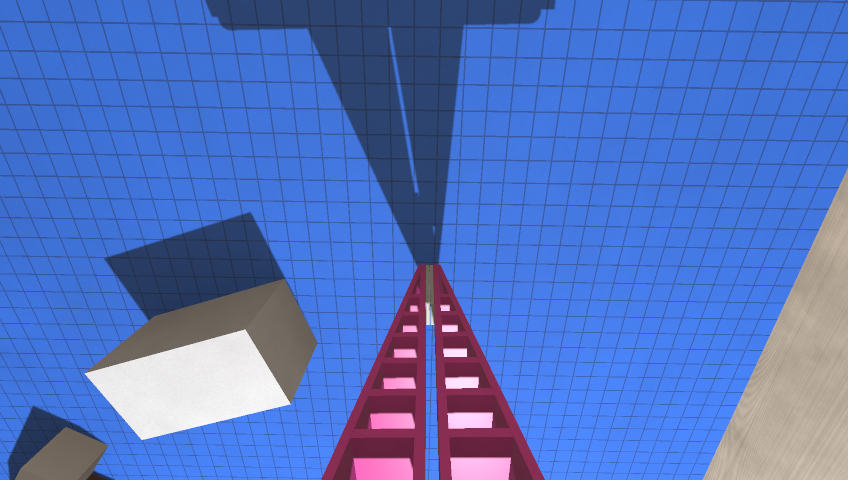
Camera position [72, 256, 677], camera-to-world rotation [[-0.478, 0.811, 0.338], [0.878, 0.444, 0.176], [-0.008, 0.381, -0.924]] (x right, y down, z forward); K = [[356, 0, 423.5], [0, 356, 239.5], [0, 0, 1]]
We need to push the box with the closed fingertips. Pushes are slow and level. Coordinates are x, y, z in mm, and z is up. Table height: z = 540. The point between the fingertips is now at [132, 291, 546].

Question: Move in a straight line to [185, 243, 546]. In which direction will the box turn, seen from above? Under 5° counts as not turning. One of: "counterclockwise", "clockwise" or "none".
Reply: none

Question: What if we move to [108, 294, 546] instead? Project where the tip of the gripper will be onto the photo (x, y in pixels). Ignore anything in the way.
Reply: [466, 229]
